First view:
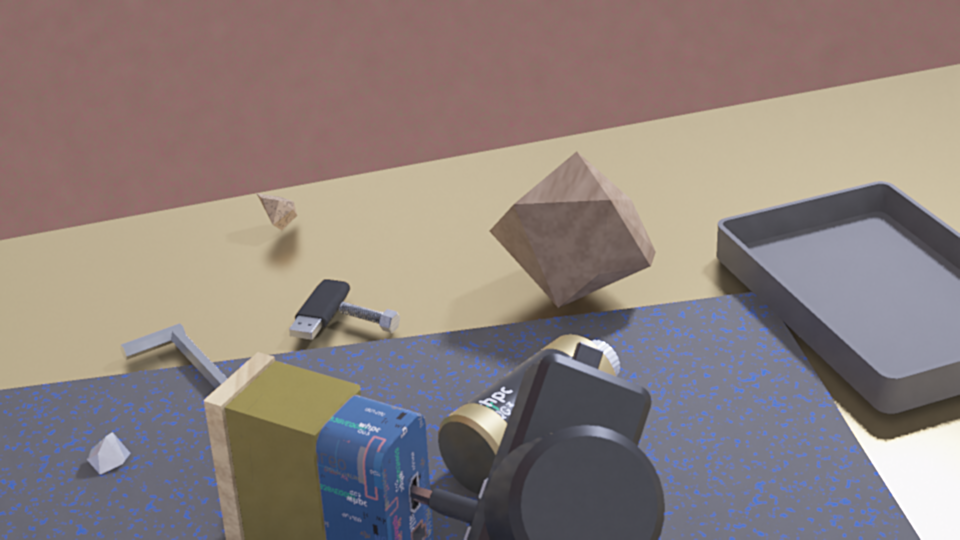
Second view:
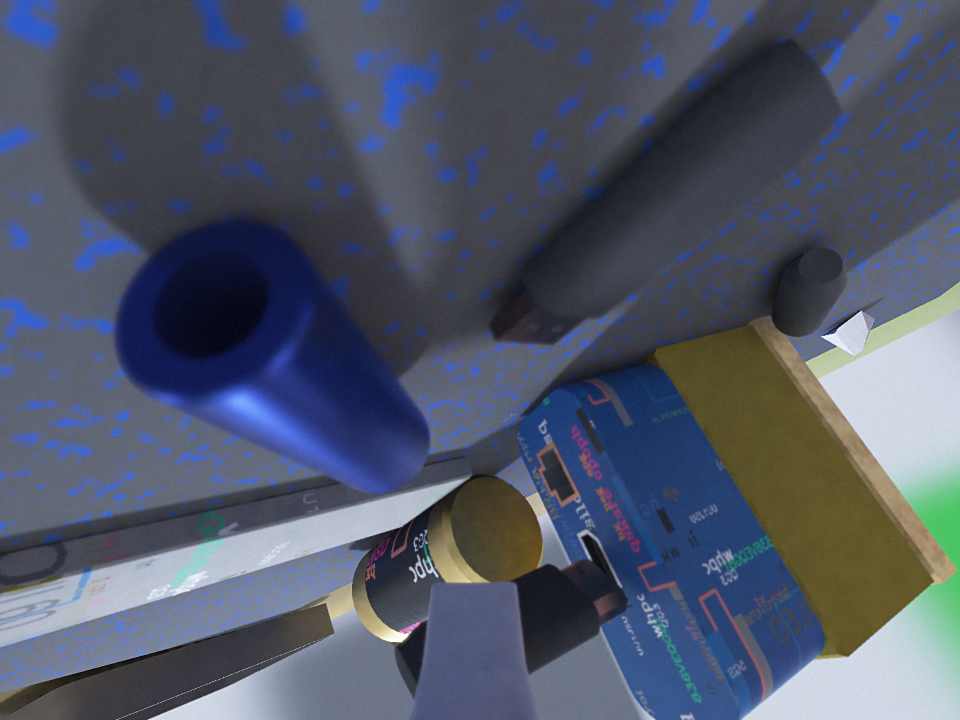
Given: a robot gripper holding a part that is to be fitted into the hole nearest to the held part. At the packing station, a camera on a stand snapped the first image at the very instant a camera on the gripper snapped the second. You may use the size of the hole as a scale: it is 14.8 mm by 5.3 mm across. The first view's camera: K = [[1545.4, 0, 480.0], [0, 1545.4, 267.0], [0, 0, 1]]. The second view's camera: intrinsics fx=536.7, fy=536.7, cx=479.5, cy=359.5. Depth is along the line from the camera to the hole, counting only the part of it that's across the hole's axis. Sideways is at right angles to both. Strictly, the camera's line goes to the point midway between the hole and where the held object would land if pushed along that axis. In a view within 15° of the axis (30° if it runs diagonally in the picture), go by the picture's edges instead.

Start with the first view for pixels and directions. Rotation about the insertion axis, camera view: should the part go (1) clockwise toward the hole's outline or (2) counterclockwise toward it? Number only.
1
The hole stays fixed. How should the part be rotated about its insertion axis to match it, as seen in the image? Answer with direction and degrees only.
clockwise 40 degrees
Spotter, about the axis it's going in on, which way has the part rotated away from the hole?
Counterclockwise
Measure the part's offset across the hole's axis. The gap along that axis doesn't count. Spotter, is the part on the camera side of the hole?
Yes
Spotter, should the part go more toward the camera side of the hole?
No
